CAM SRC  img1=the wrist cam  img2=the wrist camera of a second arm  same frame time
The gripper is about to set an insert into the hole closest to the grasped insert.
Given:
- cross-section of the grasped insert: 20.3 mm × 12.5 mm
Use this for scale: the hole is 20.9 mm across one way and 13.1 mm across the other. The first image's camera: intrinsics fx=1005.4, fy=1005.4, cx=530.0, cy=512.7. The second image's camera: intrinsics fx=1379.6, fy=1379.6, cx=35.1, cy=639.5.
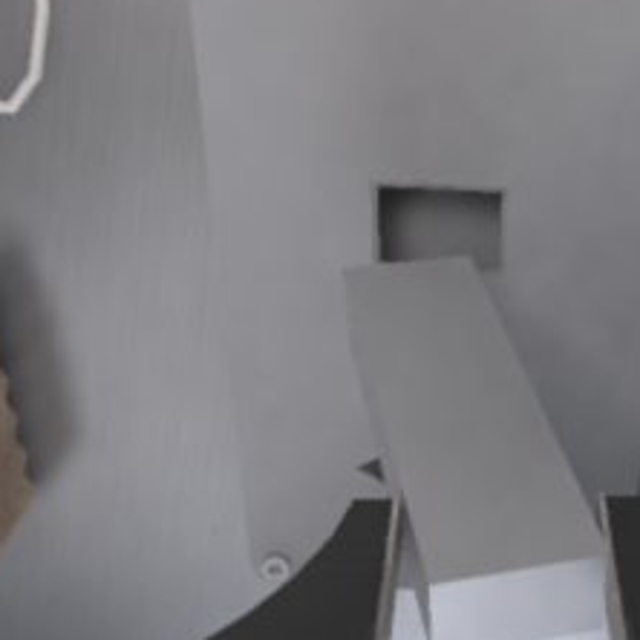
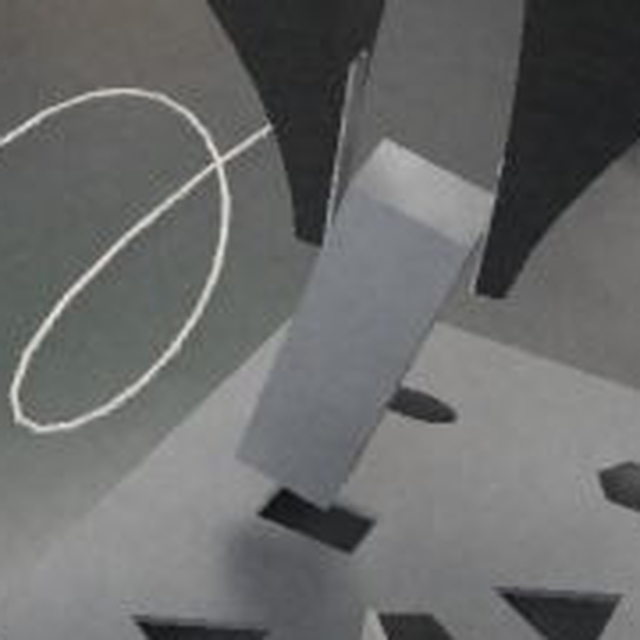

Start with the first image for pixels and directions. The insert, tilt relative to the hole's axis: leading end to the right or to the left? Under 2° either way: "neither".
Left
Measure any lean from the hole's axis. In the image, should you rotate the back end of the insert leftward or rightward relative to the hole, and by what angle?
Leftward, 16°
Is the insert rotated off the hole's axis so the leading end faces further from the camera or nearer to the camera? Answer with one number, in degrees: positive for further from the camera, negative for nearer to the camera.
-8
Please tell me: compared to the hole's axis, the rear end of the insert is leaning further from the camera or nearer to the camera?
Further
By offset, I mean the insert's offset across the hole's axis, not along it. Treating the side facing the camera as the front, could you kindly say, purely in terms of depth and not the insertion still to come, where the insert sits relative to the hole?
Behind it
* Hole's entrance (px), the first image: (439, 229)
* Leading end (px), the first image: (408, 297)
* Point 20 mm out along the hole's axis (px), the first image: (434, 267)
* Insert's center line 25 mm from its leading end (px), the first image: (440, 386)
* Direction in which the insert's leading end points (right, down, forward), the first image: [-0.27, -0.66, 0.70]
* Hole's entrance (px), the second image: (317, 514)
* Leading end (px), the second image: (294, 462)
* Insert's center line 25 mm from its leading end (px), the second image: (335, 380)
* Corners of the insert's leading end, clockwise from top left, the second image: (263, 416), (354, 468), (326, 511), (234, 457)
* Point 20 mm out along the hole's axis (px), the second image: (334, 433)
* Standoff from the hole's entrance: 15 mm
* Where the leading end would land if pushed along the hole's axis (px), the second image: (283, 523)
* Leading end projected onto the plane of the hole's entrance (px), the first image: (414, 266)
